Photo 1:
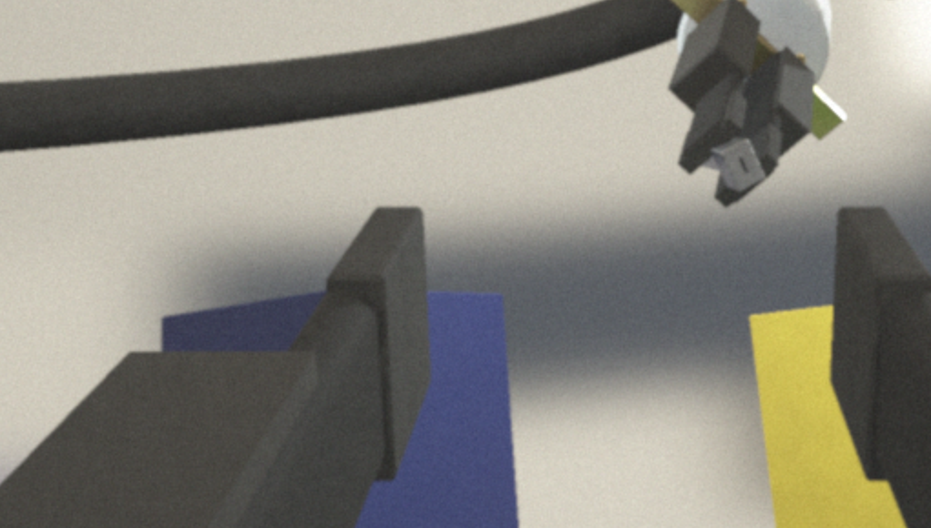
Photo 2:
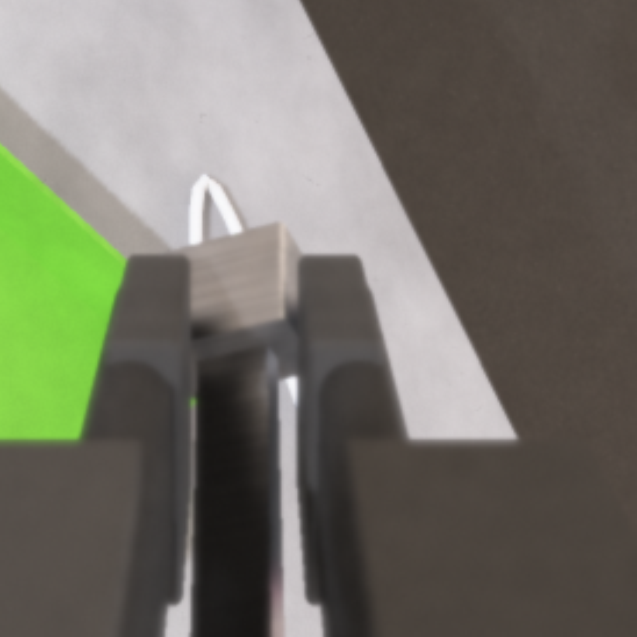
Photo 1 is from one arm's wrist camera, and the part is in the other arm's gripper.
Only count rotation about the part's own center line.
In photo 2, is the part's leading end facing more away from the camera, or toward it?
away
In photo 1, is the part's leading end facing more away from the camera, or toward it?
toward
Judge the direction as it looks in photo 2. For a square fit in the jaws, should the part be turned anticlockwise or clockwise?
clockwise
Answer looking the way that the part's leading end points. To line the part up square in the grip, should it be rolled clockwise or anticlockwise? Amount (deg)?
clockwise, 22 degrees
